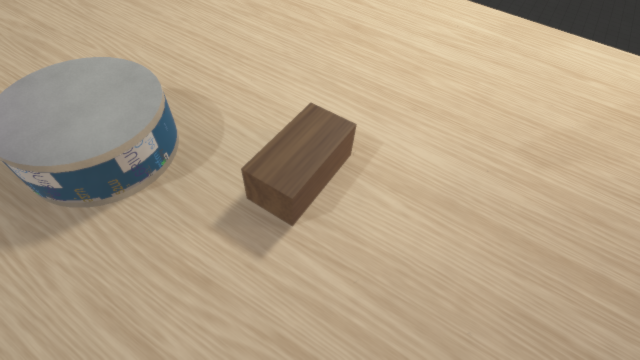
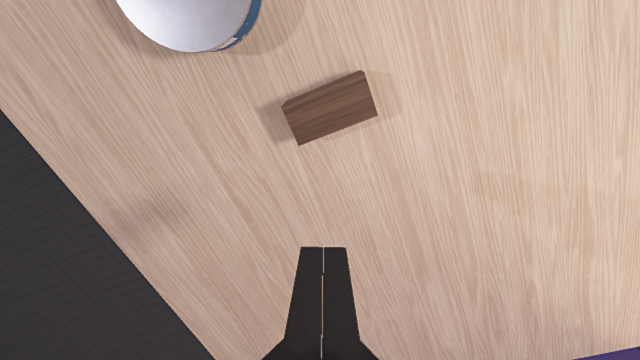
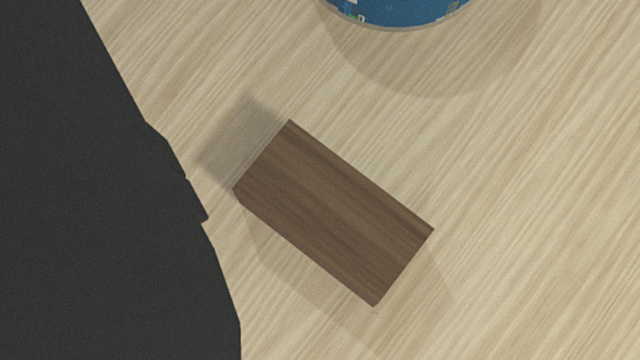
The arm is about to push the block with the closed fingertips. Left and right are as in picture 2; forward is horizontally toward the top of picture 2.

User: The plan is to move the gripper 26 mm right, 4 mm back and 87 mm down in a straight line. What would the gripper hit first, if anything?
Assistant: Nothing
